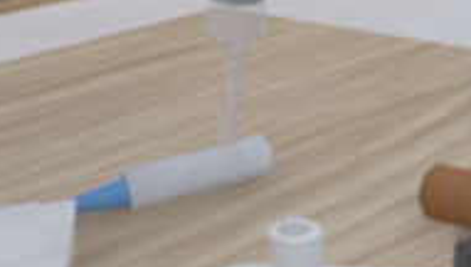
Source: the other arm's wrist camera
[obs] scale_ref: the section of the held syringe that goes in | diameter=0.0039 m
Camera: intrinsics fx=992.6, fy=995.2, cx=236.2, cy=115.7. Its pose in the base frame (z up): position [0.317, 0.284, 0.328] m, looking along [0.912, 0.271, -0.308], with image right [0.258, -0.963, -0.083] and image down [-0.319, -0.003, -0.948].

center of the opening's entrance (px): [294, 228]
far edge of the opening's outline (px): [293, 221]
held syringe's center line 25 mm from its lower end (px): [236, 15]
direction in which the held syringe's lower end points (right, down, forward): [-0.05, 0.90, 0.43]
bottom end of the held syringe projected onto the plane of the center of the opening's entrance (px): [235, 219]
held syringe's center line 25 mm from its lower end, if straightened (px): [216, 10]

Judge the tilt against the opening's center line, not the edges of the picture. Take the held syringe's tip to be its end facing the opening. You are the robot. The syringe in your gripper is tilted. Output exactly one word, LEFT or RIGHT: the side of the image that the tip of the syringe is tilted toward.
LEFT

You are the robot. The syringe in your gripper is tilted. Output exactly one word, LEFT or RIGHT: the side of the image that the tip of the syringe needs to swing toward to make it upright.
RIGHT

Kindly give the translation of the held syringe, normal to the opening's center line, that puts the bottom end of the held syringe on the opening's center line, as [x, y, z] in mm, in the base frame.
[-3.1, -11.0, 0.0]

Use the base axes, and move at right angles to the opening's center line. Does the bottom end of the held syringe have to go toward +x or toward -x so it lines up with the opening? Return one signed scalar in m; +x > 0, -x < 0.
-0.0031

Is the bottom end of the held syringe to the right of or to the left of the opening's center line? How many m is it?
left, 0.0098 m

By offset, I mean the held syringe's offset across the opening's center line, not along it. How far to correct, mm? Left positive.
-9.8 mm

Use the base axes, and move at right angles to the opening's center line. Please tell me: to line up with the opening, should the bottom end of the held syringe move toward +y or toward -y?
-y

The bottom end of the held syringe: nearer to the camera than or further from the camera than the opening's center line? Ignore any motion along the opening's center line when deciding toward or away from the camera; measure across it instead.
further

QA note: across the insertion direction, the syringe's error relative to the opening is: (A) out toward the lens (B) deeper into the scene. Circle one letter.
B

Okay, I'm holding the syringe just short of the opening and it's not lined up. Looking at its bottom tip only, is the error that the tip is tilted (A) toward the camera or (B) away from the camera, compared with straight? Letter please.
B

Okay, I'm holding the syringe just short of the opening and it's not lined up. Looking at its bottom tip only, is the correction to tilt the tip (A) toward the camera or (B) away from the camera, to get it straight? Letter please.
A
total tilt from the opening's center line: 11°
